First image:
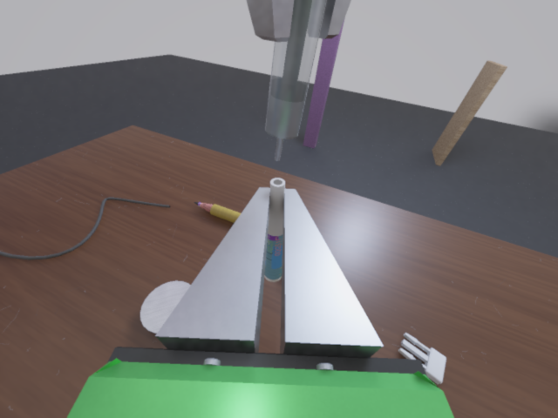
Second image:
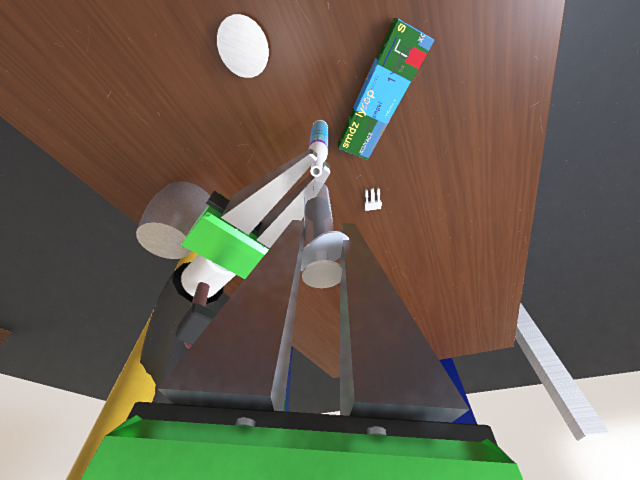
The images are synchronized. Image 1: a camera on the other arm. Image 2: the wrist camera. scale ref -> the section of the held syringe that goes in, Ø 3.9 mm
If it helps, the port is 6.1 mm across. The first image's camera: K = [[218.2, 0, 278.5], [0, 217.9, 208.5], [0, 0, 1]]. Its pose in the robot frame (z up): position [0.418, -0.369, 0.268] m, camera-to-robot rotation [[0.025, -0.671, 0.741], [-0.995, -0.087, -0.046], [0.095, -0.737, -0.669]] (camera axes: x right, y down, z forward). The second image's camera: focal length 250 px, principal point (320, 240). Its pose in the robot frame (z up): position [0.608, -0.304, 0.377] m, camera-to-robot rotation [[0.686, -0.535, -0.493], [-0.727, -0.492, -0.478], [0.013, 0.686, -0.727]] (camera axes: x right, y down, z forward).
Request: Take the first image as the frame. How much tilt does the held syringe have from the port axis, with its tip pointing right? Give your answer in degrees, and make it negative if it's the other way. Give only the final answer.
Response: -6.0
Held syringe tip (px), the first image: (277, 159)
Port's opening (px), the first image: (277, 182)
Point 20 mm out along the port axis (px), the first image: (279, 154)
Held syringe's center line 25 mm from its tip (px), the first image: (283, 117)
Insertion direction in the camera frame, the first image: [-0.04, 0.74, 0.67]
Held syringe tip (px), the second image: (314, 179)
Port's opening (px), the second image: (316, 171)
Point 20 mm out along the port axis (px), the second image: (315, 183)
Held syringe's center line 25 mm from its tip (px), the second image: (316, 198)
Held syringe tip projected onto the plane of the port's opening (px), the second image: (315, 170)
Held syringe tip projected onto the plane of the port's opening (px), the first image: (276, 181)
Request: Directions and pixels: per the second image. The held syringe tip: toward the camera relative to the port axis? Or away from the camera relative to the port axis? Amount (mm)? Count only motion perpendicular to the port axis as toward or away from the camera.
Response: 1.0 mm toward
